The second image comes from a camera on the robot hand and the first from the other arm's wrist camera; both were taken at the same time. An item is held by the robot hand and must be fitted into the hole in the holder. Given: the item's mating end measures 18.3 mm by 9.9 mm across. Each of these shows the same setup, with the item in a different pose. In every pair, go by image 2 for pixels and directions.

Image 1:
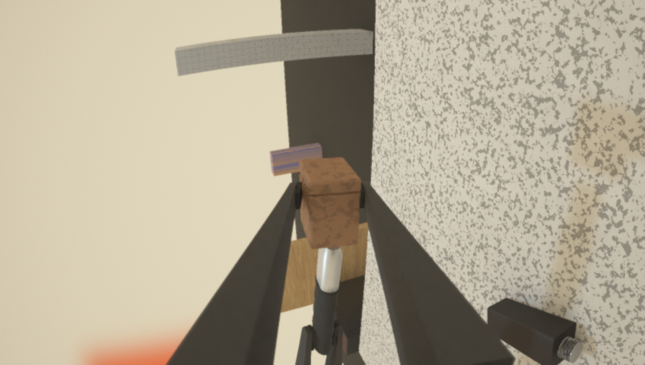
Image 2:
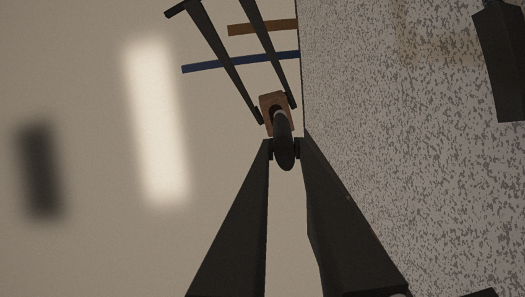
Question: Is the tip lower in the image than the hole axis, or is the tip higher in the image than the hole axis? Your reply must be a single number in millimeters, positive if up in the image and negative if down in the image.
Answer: -1
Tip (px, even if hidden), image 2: x=281, y=119
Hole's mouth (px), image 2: x=277, y=116
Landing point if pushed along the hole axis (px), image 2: x=280, y=117

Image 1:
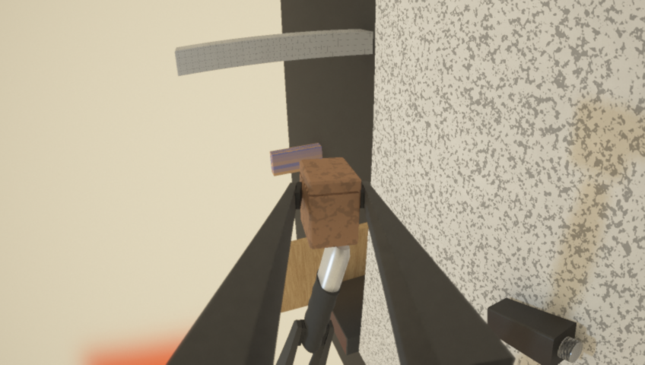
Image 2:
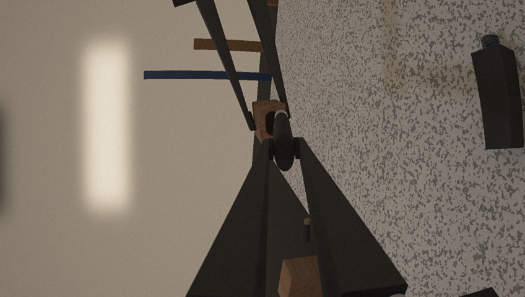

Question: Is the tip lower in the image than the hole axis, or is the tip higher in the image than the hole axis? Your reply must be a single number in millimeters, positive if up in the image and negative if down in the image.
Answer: 4
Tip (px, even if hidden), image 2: x=281, y=119
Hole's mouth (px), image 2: x=273, y=123
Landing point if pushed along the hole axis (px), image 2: x=279, y=118

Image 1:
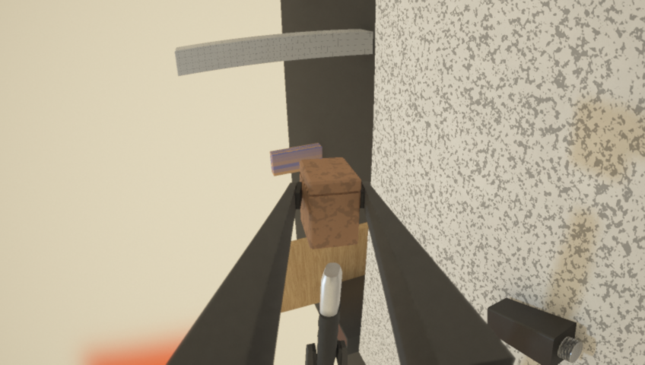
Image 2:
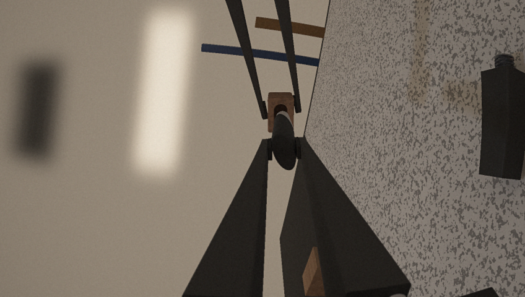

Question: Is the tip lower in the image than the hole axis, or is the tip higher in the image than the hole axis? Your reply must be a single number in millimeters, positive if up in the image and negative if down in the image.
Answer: 1
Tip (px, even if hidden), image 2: x=284, y=121
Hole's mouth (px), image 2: x=280, y=115
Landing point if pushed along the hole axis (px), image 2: x=283, y=114

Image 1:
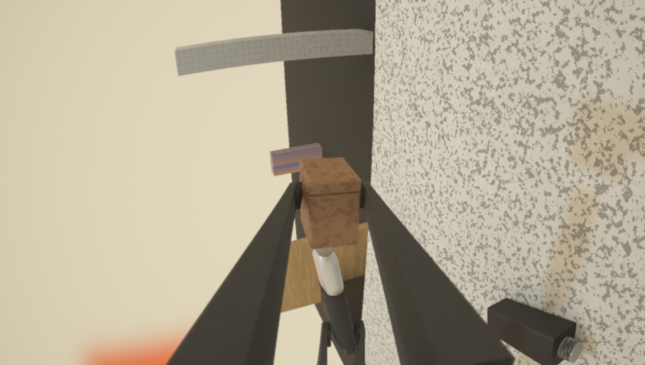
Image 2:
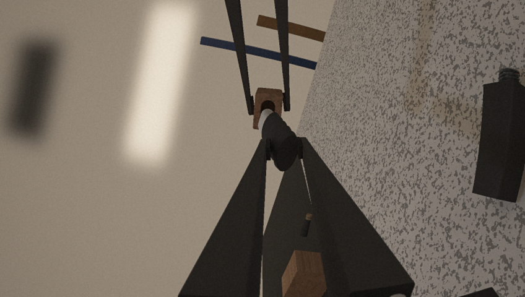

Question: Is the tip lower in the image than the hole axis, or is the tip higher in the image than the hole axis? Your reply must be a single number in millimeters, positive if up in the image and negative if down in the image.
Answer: -2
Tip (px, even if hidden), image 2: x=264, y=118
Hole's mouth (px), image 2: x=267, y=112
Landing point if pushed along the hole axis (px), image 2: x=265, y=115

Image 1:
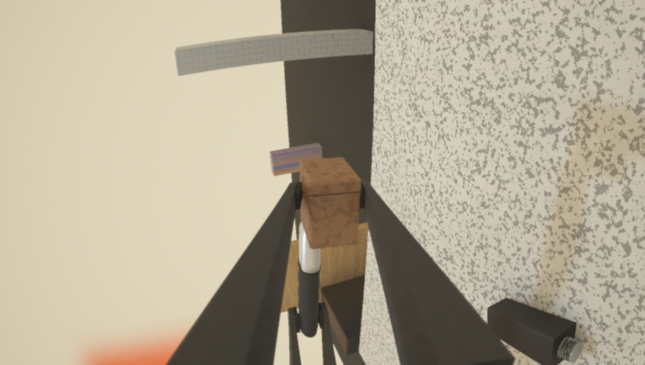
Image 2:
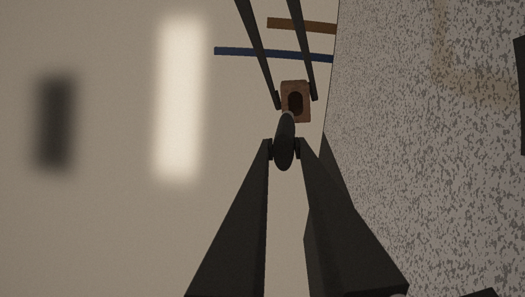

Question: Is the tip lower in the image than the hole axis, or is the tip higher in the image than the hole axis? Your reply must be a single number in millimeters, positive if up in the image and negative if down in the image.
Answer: -13
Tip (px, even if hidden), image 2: x=288, y=120
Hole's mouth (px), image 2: x=295, y=104
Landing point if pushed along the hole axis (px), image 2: x=288, y=120

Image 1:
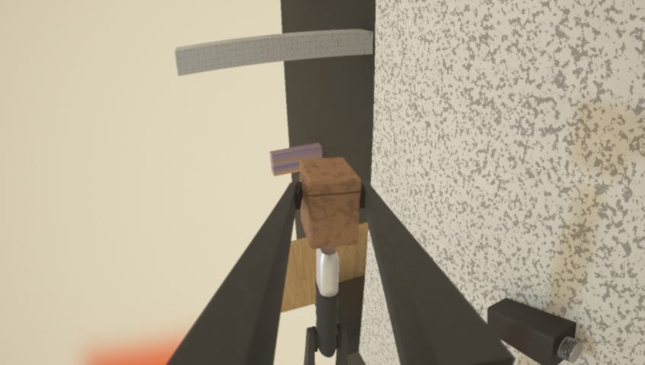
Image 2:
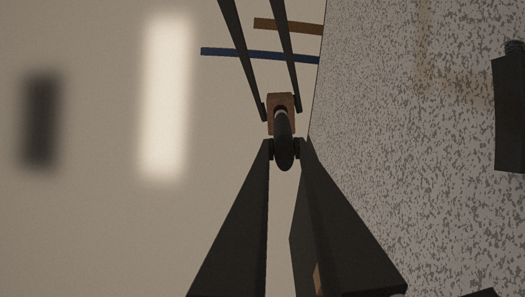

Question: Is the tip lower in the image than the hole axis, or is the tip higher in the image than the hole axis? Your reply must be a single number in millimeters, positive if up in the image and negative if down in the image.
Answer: 0
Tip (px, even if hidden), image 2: x=281, y=119
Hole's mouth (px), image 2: x=280, y=116
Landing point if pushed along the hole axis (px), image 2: x=280, y=116
